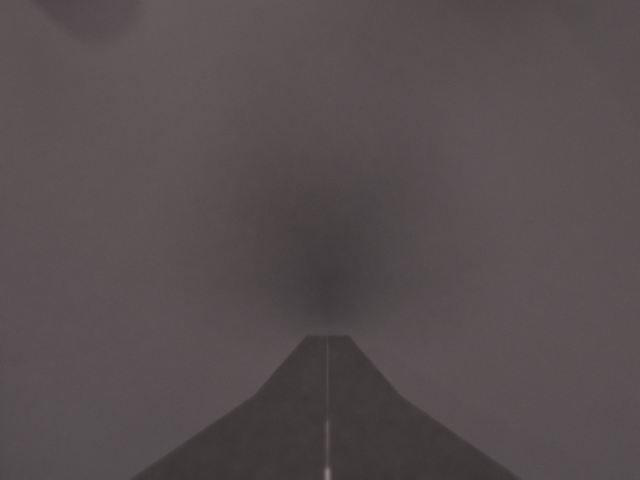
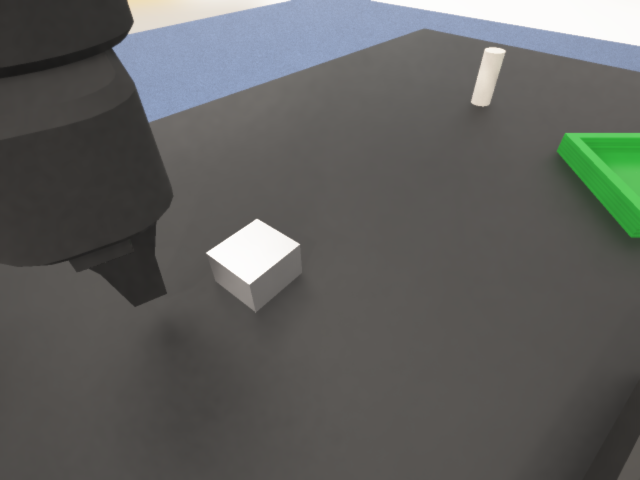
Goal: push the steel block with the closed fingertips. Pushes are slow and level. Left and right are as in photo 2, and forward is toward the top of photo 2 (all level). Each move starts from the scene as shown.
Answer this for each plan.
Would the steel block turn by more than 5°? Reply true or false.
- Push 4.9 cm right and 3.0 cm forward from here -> true
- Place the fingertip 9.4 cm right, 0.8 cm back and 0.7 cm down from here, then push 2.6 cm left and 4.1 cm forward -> true
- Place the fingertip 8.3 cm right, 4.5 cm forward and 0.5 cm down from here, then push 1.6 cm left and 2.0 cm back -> true
